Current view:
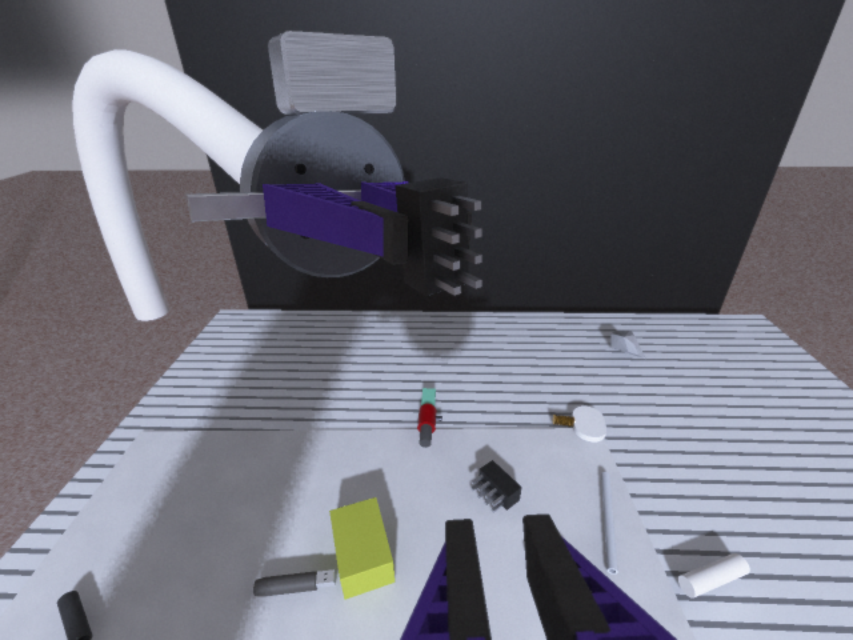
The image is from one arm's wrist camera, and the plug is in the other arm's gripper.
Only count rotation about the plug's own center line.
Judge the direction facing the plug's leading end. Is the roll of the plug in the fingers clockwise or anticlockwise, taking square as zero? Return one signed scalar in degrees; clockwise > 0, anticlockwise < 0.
-7

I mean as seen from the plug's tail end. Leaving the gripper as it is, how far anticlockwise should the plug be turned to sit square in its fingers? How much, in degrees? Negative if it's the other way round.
7
